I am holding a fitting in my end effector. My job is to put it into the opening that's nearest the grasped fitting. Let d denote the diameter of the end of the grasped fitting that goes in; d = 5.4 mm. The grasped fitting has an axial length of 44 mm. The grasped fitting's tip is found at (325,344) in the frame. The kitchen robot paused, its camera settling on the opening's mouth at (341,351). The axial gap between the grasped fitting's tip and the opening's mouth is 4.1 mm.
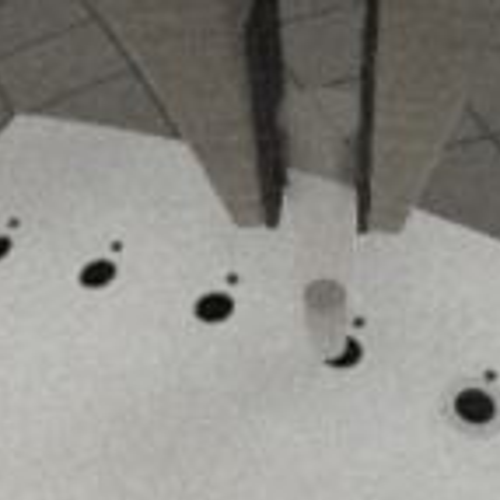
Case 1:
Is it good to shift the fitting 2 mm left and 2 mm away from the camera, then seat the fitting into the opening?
No. That move goes the wrong way. Move the fitting 2 mm right and 2 mm away from the camera. Then guide it straight in.
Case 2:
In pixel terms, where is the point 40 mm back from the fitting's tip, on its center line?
(321,143)
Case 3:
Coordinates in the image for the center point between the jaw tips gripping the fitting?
(322,197)
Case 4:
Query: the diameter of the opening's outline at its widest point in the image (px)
43 px
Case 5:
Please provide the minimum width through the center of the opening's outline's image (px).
34 px
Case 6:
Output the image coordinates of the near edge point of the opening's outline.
(341,368)
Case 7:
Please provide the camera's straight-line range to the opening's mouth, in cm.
12.9 cm
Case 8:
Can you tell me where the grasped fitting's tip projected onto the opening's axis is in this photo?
(342,336)
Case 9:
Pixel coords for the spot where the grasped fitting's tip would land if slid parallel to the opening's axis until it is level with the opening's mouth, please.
(325,359)
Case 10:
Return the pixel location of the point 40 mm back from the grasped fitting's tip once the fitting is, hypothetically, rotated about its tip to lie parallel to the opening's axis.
(325,144)
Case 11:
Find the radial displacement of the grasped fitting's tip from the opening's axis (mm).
3 mm
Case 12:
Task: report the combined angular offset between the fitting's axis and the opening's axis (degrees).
1°
